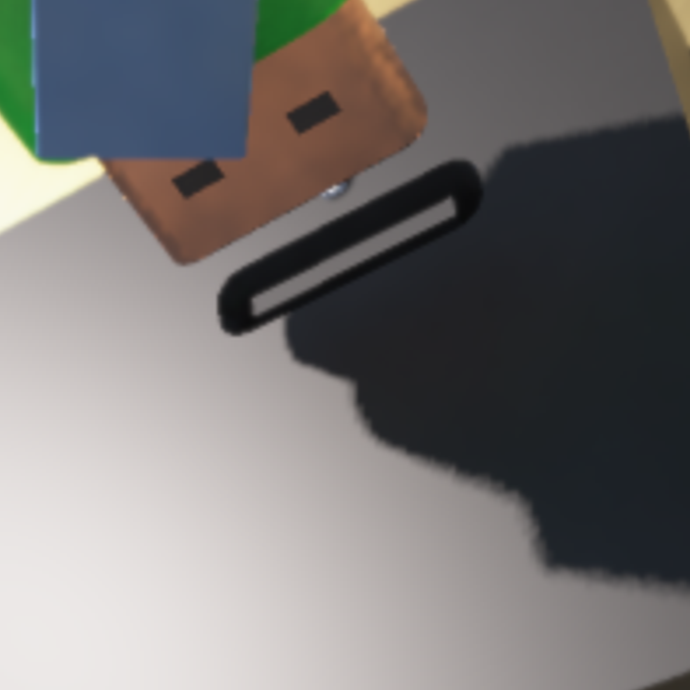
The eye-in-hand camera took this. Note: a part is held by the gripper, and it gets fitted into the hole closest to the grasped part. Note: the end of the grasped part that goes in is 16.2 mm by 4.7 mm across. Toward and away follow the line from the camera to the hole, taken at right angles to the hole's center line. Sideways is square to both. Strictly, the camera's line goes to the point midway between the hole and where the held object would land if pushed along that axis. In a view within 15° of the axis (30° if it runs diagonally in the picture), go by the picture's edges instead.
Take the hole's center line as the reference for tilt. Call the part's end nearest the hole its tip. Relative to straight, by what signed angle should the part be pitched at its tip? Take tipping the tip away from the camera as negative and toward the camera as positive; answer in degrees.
-9.3°
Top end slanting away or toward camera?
away
